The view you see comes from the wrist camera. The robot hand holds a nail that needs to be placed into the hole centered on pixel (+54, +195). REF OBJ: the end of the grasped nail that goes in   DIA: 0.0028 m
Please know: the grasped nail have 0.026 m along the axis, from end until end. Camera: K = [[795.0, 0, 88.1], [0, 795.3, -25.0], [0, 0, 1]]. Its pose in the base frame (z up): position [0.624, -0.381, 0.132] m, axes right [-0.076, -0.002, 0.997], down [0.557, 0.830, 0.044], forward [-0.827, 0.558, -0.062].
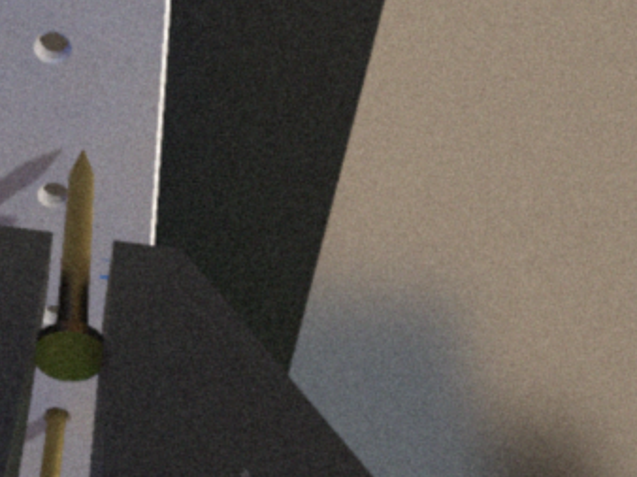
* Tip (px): (83,151)
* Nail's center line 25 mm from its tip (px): (70,343)
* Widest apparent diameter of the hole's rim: 27 px
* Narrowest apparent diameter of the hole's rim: 20 px
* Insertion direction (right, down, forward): [0.08, -0.46, 0.88]
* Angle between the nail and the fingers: 7°
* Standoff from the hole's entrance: 3.1 mm
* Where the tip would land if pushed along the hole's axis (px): (85,133)
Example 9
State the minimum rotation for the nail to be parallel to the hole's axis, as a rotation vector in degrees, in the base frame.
[0, 2, 1]
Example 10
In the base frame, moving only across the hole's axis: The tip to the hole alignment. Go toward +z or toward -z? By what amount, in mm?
-z, 3.7 mm
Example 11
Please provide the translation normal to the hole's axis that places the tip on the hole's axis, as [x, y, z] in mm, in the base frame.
[1.1, 9.7, -3.7]
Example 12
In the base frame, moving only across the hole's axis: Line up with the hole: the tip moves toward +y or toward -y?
+y
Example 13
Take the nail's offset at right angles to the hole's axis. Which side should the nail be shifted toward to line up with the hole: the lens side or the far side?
the far side
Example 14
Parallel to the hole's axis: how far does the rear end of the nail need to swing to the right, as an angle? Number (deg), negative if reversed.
-2
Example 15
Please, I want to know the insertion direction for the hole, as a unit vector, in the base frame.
[-0.99, 0.11, 0.00]
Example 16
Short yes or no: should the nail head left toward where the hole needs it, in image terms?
Yes
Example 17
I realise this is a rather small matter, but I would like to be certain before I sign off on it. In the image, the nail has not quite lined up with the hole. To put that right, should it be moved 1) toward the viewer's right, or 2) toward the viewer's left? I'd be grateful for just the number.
2
